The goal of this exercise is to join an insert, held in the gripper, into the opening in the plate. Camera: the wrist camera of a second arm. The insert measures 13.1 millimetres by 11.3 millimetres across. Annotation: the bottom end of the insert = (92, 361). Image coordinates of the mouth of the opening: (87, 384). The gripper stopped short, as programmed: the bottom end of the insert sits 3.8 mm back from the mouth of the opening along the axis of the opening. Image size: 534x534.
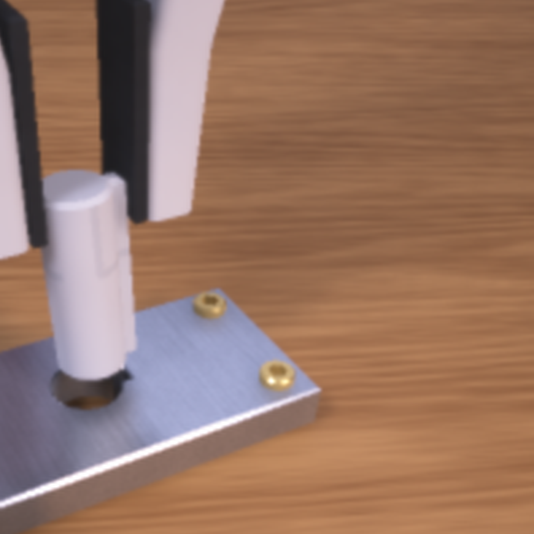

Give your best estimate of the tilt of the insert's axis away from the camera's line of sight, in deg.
53.1°
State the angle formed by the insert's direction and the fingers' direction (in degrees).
3.5°
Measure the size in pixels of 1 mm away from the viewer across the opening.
3.9
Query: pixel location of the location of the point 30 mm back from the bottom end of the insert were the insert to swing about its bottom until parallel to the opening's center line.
(83, 190)
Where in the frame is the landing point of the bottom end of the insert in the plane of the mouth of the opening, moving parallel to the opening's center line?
(93, 379)
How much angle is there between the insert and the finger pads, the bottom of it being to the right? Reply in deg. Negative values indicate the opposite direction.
2.1
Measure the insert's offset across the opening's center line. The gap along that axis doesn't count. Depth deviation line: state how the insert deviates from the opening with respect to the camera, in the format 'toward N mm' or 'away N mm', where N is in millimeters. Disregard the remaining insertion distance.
away 1.3 mm
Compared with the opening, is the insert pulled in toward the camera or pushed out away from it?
Pushed out
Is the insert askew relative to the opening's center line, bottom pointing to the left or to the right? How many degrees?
Right, 3.0°
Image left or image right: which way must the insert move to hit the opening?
Image left
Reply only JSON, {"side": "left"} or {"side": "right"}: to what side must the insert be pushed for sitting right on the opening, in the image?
{"side": "left"}
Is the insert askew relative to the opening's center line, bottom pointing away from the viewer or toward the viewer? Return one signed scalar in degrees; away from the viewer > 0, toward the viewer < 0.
-1.8
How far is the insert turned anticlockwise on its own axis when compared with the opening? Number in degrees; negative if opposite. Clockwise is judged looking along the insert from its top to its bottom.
-0.9
